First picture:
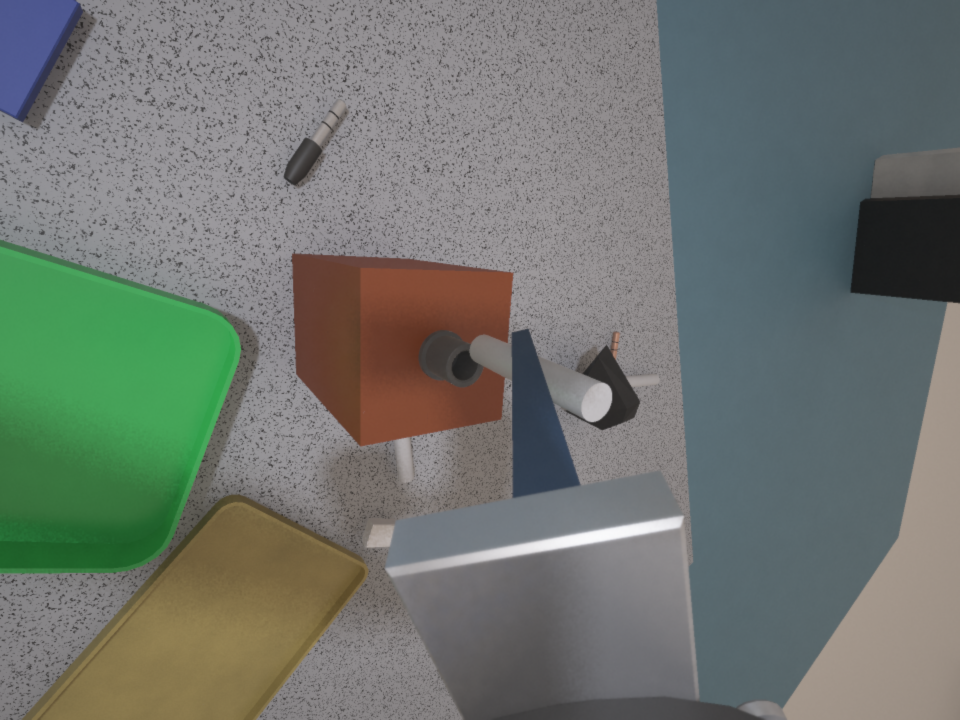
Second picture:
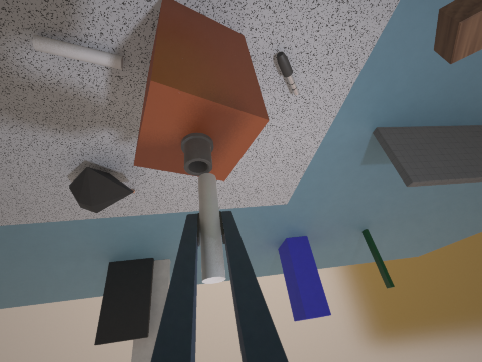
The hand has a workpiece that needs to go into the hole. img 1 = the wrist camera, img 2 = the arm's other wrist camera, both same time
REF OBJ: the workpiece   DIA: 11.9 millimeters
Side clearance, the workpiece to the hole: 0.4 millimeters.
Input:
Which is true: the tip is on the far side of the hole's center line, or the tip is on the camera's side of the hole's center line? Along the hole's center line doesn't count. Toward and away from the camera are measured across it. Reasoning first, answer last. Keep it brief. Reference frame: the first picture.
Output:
The first picture: tip at [482, 349], hole at [466, 366]
The second picture: tip at [206, 178], hole at [198, 168]
Let g be the gap along the axis, d the offset away from the first picture's camera, and s the offset downward in the first picture
s ≈ -9.0 mm
In the first picture it looks 3.1 mm out along the axis: 0.58 g + 0.81 d + 0.03 s = 3.1
In the second picture it looks 5.5 mm across the axis (right is positive): -0.69 d - 0.73 s = 5.5
Solving: g = 3.6 mm, d = 1.6 mm
=> far side
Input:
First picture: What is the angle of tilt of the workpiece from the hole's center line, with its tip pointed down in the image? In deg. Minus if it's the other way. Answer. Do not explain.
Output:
-2
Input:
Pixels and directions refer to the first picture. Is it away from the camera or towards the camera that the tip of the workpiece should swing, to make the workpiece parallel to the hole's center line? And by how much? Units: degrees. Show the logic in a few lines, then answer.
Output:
If it were straight, the workpiece would be seen about 37° from end-on
It's seen about 34° from end-on
Its tail end leans 37 - 34 = 3° towards the camera, so its tip points away from the camera
=> towards, 3 degrees
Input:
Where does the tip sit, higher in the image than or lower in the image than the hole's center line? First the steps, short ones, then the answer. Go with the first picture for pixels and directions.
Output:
Tip at [482, 349], hole at [466, 366]
Gap along the axis ≈ 3.5 mm
Pushed straight in, it lands at [477, 347]
Its miss has a component of 22.0 px up in the image
Scale that way ≈ 2.45 px/mm
Offset = 22.0 / 2.45 = 9.0 mm
=> higher
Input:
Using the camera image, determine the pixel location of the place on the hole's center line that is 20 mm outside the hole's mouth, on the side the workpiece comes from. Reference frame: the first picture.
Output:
[494, 379]
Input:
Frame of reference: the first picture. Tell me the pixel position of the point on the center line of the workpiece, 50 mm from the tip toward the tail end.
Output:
[563, 386]
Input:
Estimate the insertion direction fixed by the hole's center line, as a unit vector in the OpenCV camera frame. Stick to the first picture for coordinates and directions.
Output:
[-0.55, -0.23, 0.80]
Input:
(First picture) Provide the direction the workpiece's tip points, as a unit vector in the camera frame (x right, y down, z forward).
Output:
[-0.50, -0.26, 0.82]
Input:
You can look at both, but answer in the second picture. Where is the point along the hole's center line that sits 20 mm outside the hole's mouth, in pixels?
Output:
[199, 194]
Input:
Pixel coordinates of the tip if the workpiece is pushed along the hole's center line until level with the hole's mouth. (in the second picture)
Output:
[206, 174]
